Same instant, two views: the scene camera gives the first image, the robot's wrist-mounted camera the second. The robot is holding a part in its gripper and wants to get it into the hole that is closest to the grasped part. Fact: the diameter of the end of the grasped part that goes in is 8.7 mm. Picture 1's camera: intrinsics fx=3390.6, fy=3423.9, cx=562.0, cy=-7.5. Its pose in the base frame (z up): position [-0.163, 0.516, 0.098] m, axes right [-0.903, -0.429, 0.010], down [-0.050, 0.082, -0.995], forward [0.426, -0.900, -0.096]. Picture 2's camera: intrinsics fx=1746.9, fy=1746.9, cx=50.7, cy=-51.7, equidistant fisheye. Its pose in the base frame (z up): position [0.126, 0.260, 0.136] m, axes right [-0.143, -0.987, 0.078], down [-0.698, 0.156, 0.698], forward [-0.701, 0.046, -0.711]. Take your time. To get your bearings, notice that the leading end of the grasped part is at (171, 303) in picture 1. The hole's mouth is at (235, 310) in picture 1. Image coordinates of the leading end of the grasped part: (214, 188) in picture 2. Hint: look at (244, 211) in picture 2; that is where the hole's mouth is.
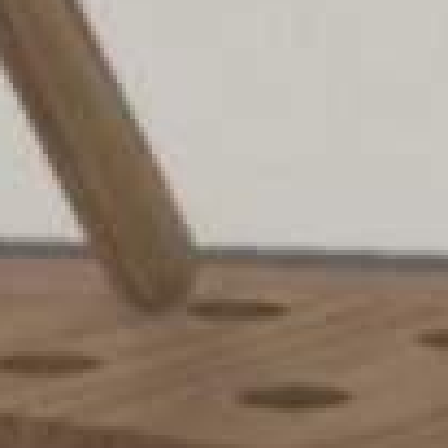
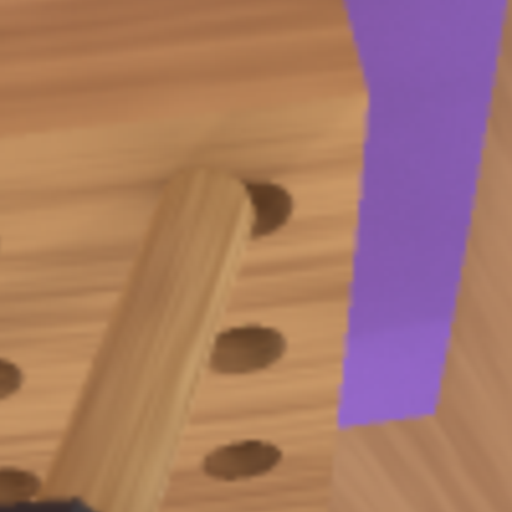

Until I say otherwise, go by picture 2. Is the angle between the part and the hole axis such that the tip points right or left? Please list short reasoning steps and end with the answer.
Tip at (214, 188)
30 mm back along its center line: (132, 410)
If it were straight, that would be at (263, 477)
The difference has a component of 114.6 px left
At about 12.63 px/mm, that's 114.6 / 12.63 = 9.1 mm
Its back end leans asin(9.1 / 30) = 18° that way, so its tip points right
Answer: Right

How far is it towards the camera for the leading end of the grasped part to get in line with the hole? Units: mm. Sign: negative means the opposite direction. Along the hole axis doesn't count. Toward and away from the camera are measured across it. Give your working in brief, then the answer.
Picture 2: tip at (214, 188), hole at (244, 211)
Picture 1: tip at (171, 303), hole at (235, 310)
Let g be the gap along the axis, d the offset away from picture 2's camera, and s the offset to the right in picture 2
s ≈ -2.3 mm
In picture 2 it looks -2.6 mm out along the axis: 0.81 g + 0.59 d + 0.01 s = -2.6
In picture 1 it looks -5.8 mm across the axis (right is positive): 0.88 d + 0.48 s = -5.8
Solving: g = 0.7 mm, d = -5.3 mm
Answer: -5.3

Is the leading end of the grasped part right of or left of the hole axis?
Left

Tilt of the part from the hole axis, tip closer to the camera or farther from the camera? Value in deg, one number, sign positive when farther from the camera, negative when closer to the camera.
19
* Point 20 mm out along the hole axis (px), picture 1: (235, 89)
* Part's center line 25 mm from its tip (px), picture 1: (52, 57)
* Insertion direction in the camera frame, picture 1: [-0.01, 1.00, 0.10]
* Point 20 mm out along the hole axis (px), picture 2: (277, 394)
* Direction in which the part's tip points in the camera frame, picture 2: [0.28, -0.47, 0.84]
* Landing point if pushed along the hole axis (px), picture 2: (213, 182)
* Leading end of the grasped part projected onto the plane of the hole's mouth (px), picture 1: (171, 309)

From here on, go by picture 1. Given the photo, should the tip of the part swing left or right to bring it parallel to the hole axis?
Left
